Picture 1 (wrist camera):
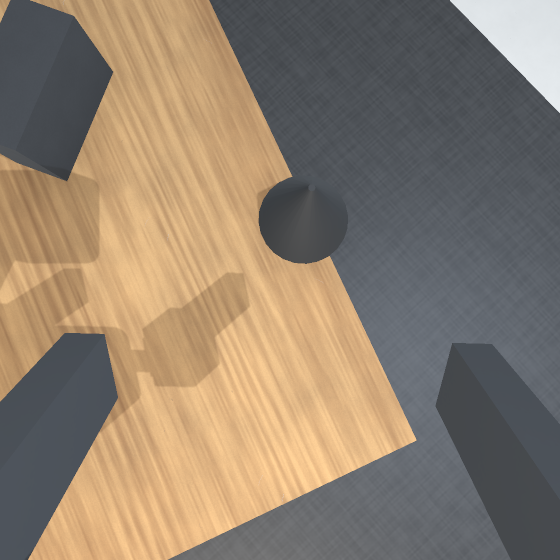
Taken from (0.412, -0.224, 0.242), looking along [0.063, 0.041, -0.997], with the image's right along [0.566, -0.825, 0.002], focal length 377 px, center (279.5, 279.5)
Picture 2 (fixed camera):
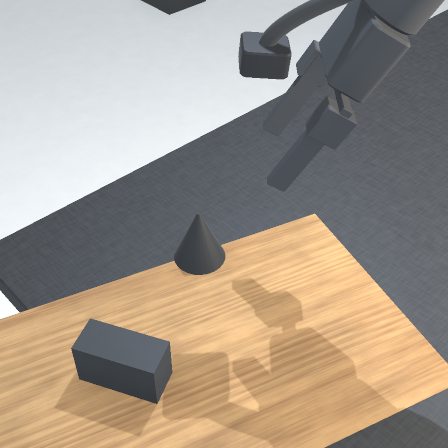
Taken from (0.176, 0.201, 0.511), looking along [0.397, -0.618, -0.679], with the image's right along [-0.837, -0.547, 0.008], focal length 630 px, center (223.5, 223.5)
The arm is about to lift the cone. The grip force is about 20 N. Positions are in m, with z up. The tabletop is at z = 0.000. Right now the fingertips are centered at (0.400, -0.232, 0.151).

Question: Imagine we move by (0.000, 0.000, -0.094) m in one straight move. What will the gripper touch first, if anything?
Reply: Nothing

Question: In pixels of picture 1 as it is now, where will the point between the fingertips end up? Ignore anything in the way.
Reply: (278, 337)

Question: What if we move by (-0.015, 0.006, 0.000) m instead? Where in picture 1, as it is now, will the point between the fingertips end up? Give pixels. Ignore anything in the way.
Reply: (221, 405)

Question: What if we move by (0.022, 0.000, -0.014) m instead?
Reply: (322, 294)
